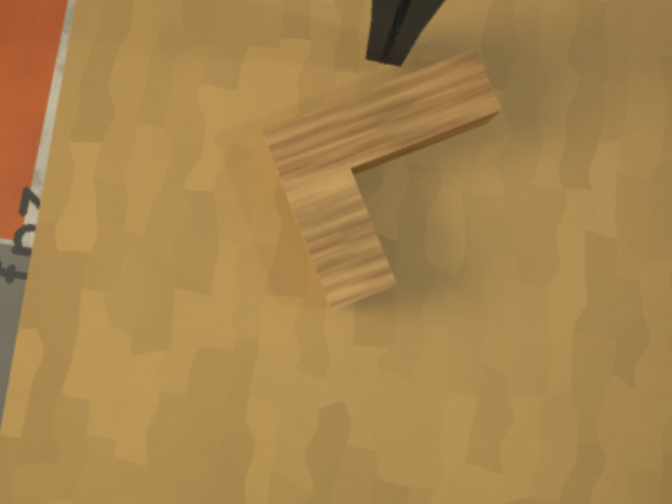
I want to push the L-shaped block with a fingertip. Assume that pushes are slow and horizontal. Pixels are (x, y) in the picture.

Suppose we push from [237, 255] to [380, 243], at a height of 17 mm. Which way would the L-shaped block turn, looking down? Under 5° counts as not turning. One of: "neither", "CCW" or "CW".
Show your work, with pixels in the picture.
In the picture, it goes mostly right.
The center of mass is at [365, 165].
The push's line passes below the center of mass.
Pushing right, below the center of mass, turns it counterclockwise.
Answer: CCW
